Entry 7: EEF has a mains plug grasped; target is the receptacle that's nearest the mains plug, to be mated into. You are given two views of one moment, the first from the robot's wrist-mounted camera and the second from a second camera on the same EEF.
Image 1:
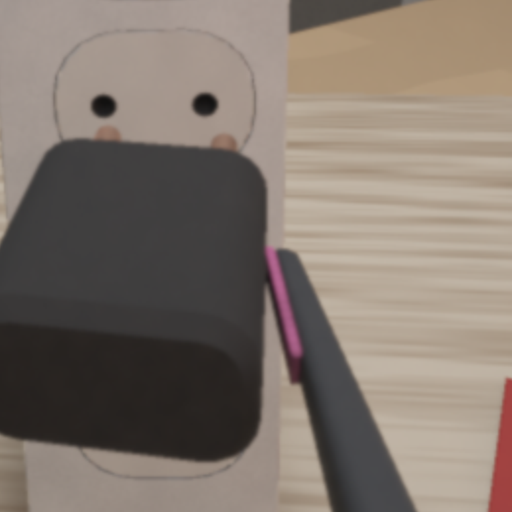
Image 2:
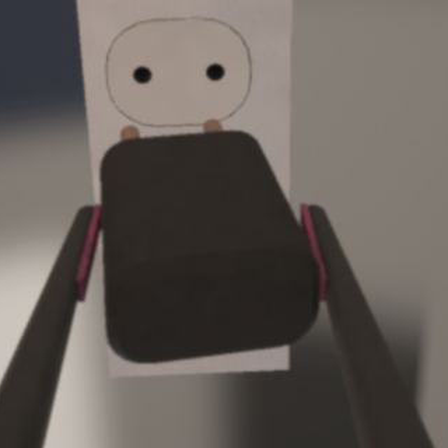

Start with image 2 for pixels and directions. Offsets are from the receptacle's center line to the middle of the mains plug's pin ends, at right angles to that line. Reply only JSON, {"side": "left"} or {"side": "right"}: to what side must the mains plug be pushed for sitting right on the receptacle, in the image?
{"side": "right"}
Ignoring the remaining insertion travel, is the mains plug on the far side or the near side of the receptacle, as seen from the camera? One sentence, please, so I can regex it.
It is on the far side.
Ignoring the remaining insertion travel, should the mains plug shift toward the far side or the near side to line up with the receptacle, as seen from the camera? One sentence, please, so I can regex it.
It should shift toward the near side.
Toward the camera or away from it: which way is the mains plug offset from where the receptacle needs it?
Away
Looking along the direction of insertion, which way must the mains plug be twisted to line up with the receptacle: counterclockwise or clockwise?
counterclockwise
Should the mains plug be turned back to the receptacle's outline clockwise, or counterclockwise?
counterclockwise
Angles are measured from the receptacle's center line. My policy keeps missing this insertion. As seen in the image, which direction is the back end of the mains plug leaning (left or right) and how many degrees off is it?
Right, 8 degrees
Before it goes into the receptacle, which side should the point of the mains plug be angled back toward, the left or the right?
It should be angled back toward the right.
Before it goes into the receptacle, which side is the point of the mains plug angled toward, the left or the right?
It's angled toward the left.
